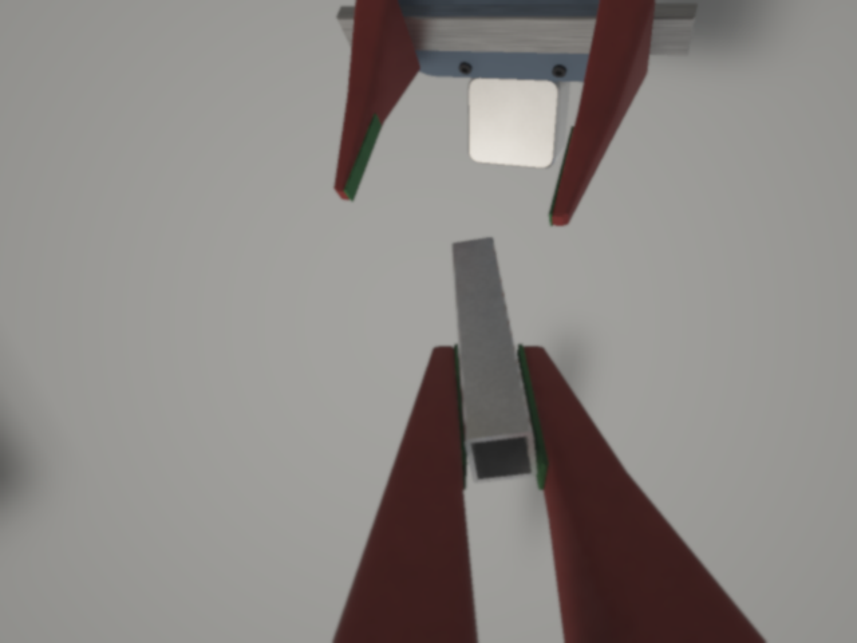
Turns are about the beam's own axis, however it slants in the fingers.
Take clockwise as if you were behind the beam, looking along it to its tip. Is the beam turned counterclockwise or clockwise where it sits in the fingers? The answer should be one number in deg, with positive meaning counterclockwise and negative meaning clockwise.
10
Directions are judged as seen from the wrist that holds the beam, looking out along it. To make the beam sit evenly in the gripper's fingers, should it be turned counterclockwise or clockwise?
Clockwise
